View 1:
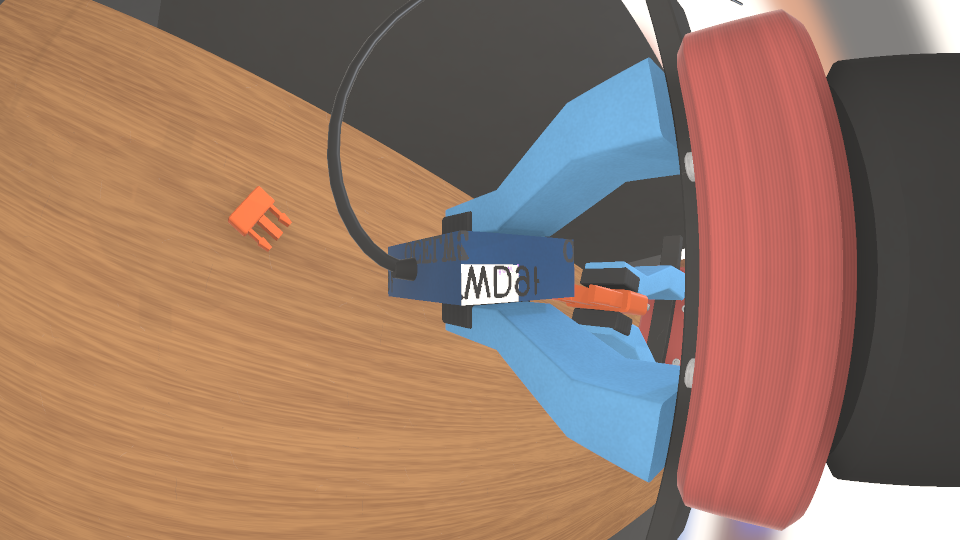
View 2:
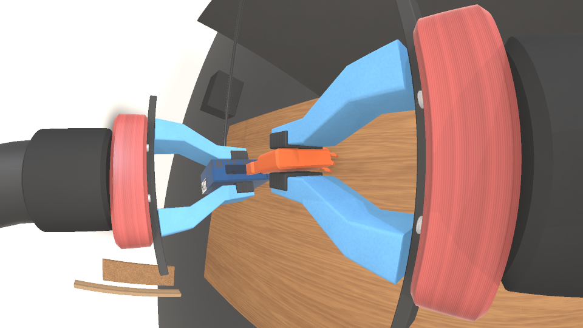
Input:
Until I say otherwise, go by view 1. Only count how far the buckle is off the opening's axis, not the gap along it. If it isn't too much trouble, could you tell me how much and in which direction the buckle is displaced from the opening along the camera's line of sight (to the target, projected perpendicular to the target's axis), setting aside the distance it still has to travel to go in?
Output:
1.7 mm away from the camera
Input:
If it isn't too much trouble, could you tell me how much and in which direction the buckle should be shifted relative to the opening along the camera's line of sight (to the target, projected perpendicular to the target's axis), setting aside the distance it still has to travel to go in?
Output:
1.7 mm toward the camera
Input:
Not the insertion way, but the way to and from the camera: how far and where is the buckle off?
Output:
1.7 mm too far from the camera
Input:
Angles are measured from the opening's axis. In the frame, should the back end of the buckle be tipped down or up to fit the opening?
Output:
up
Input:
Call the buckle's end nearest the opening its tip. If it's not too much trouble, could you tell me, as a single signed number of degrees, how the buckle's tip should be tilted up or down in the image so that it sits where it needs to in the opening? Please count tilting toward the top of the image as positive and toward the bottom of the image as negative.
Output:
-11°
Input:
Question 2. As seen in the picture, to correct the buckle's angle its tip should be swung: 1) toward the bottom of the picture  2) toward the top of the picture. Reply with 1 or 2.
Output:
1
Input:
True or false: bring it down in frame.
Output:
False
